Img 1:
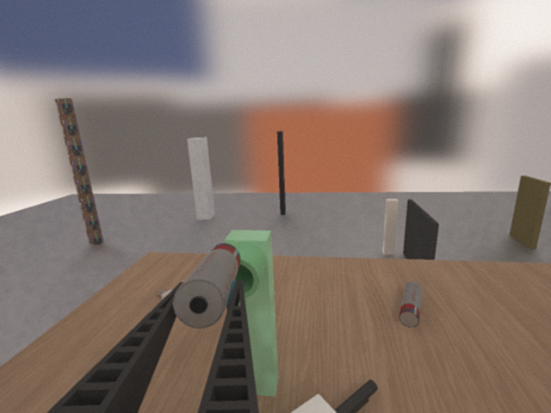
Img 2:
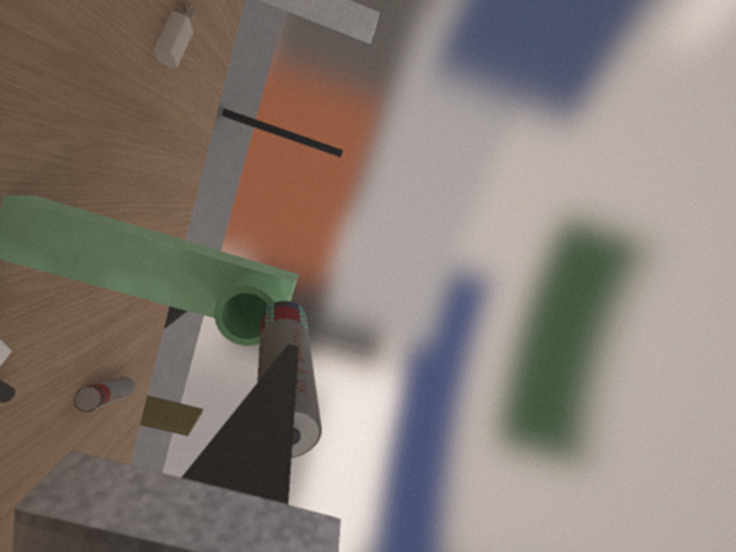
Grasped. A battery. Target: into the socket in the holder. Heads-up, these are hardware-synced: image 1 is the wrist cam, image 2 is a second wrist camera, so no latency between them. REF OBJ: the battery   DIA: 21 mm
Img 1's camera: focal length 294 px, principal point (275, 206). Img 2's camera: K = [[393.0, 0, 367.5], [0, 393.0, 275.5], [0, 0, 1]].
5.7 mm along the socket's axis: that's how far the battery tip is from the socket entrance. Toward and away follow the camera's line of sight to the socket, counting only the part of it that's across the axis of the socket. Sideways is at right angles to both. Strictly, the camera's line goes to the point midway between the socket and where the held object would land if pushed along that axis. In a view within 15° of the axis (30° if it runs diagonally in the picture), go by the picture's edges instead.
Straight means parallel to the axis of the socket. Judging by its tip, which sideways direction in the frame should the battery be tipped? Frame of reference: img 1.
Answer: Right
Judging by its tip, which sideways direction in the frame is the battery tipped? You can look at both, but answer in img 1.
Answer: Left
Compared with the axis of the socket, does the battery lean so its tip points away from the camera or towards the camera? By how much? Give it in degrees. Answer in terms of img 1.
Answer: away, 15°
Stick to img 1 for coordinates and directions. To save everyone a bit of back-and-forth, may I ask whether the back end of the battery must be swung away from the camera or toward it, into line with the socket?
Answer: Away
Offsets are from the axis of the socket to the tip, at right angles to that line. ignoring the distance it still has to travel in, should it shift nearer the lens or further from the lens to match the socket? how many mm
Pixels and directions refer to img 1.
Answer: further from the lens, 12 mm
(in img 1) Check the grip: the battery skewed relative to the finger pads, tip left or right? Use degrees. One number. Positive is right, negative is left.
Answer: -2
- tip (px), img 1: (224, 259)
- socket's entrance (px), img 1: (236, 279)
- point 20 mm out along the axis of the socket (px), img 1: (228, 295)
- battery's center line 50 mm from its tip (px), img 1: (208, 286)
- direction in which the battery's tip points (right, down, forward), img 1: [-0.03, -0.08, 1.00]
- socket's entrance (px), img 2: (246, 316)
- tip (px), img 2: (283, 319)
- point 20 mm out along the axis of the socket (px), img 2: (236, 330)
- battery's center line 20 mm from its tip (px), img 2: (284, 344)
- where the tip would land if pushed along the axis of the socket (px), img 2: (285, 316)
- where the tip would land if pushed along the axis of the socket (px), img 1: (227, 255)
